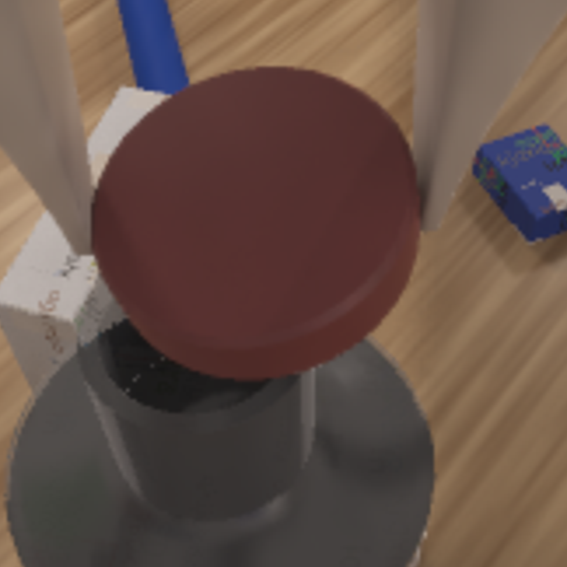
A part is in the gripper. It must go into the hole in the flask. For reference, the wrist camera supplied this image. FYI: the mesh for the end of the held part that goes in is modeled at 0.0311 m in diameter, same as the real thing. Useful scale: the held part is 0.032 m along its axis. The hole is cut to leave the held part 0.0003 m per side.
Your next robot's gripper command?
Tilt the part's tail end 8.8° to the right and 8.7° away from the viewer, pivoting on its lower end. Move the part 15.0 mm to the left and 0.8 mm toward the viewer. Then guide it straight in.

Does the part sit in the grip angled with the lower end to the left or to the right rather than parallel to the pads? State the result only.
right

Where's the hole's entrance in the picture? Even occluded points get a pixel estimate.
(195, 330)

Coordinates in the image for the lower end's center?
(286, 305)

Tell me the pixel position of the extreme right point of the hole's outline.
(292, 319)

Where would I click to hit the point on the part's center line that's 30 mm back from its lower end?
(249, 199)

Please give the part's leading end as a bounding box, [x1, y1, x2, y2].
[211, 240, 362, 375]

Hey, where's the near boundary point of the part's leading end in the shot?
(297, 374)

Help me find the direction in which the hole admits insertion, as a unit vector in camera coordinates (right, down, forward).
[0.05, 0.56, 0.83]

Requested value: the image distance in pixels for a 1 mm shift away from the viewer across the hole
5.0

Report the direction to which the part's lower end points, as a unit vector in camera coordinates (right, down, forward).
[0.19, 0.40, 0.90]

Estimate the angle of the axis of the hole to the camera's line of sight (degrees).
36.7°

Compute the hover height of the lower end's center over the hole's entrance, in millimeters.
2.8 mm

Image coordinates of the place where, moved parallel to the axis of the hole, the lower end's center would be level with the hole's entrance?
(286, 315)
